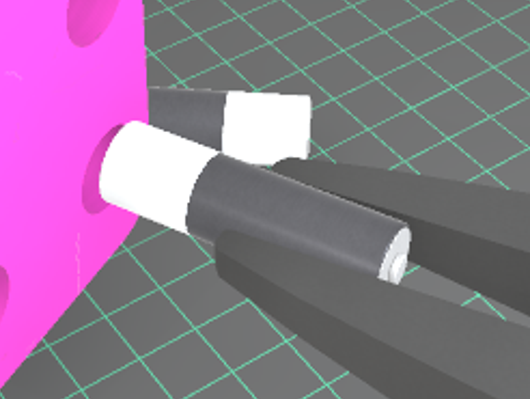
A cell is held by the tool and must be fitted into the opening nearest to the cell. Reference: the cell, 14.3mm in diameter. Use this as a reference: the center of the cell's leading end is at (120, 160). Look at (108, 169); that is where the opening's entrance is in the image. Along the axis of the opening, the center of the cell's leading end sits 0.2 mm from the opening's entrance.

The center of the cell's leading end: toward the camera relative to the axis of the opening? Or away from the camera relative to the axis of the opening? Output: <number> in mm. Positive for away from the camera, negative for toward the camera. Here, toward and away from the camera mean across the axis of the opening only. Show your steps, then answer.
Tip at (120, 160), opening at (108, 169)
Gap along the axis ≈ 0.2 mm
Pushed straight in, it lands at (120, 160)
Its miss has a component of 7.8 px away from the camera
Scale that way ≈ 2.54 px/mm
Offset = 7.8 / 2.54 = 3.1 mm
Answer: +3.1
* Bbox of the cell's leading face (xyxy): [97, 120, 143, 201]
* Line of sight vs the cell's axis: 65°
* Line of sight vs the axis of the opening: 65°
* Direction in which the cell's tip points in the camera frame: [-0.88, -0.28, 0.38]
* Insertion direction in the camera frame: [-0.88, -0.28, 0.39]
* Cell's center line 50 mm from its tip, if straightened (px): (393, 267)
